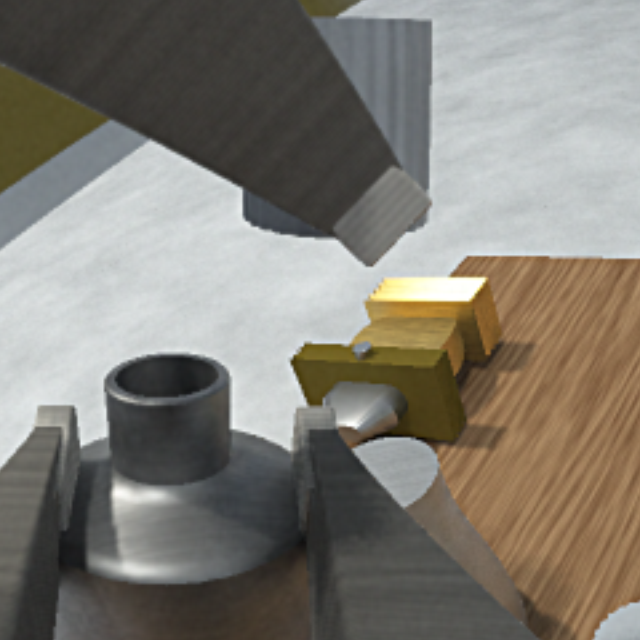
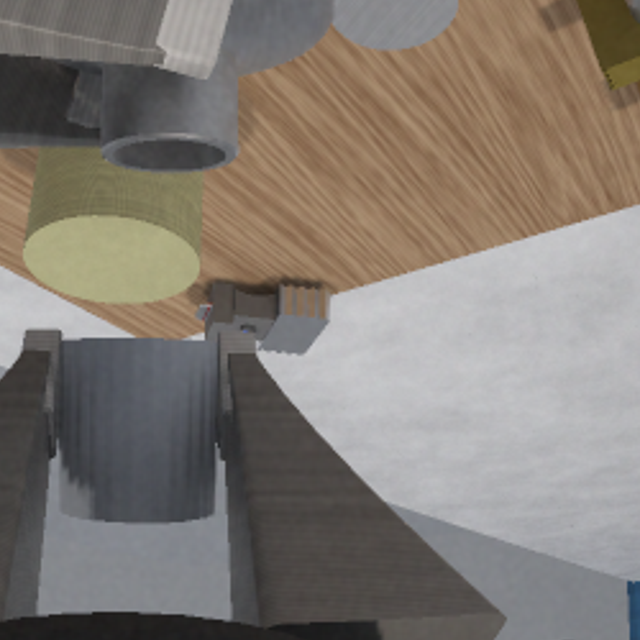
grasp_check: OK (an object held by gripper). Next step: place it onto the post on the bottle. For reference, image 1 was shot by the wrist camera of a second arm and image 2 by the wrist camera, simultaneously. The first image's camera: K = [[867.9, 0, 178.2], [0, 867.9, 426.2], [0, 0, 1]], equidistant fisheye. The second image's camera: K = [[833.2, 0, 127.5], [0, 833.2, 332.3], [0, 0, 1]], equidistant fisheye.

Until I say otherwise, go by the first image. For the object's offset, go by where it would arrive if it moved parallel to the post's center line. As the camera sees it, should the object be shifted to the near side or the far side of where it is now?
the far side
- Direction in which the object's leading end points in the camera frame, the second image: [0.01, -1.00, 0.07]
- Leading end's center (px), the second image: [139, 342]
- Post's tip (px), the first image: [166, 375]
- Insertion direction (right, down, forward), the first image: [0.05, 0.89, 0.45]
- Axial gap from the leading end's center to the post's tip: 23.2 mm
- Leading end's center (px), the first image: [335, 216]
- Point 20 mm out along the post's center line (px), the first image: [159, 240]
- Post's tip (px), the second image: [169, 156]
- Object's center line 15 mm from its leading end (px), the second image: [138, 439]
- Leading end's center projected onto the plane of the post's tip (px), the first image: [332, 376]
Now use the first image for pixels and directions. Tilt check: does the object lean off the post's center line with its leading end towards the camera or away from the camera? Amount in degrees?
0°
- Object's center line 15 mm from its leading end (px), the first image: [335, 103]
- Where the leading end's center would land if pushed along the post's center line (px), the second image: [141, 196]
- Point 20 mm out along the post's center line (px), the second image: [168, 308]
